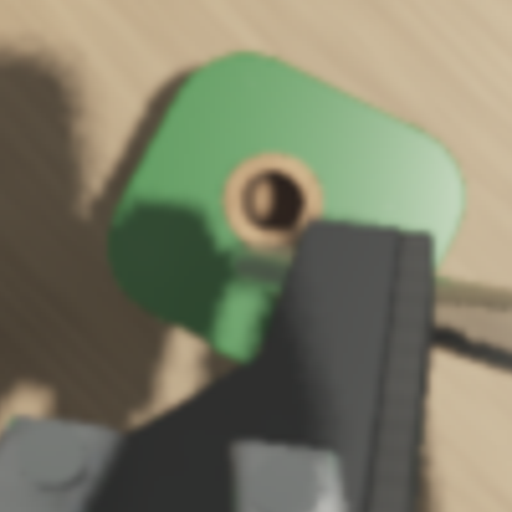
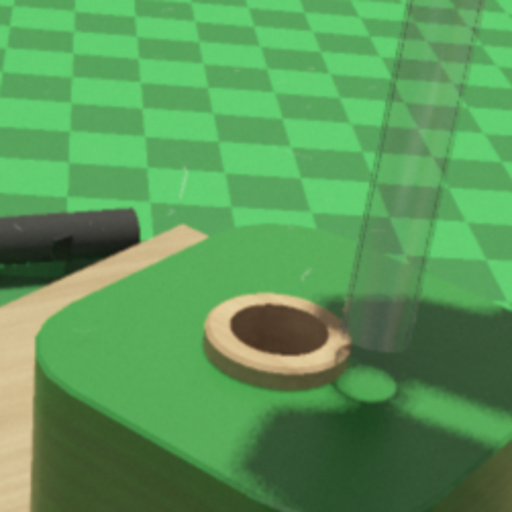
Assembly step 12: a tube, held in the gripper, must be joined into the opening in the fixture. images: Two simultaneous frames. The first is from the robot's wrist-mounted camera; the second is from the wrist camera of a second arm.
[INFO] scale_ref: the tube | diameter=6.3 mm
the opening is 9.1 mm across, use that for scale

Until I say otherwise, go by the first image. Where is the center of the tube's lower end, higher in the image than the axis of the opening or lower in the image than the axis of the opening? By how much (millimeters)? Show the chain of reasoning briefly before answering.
Tip at (257, 263), opening at (272, 201)
Gap along the axis ≈ 2.0 mm
Pushed straight in, it lands at (258, 262)
Its miss has a component of 61.6 px toward the bottom of the picture
Scale that way ≈ 7.16 px/mm
Offset = 61.6 / 7.16 = 8.6 mm
Answer: 8.6 mm lower
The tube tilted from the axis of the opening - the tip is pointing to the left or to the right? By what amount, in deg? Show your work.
Tip at (257, 263)
50 mm back along its center line: (330, 283)
If it were straight, that would be at (224, 276)
The difference has a component of 105.8 px to the right
At about 9.4 px/mm, that's 105.8 / 9.4 = 11.3 mm
Its rear end leans asin(11.3 / 50) = 13° that way, so its tip points to the left
Answer: 13° left
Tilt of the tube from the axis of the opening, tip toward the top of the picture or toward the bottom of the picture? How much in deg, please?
1° up
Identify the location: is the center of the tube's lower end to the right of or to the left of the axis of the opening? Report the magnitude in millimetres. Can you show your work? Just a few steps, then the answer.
Tip at (257, 263), opening at (272, 201)
Gap along the axis ≈ 2.0 mm
Pushed straight in, it lands at (258, 262)
Its miss has a component of 12.7 px to the left
Scale that way ≈ 7.38 px/mm
Offset = 12.7 / 7.38 = 1.7 mm
Answer: 1.7 mm left
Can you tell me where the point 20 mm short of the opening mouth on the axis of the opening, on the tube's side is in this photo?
(262, 200)
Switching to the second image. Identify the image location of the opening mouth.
(279, 329)
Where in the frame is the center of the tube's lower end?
(374, 339)
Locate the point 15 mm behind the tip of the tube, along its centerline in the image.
(409, 171)
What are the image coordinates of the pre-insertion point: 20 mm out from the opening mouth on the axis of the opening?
(310, 120)
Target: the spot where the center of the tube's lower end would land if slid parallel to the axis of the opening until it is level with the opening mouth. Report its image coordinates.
(370, 358)
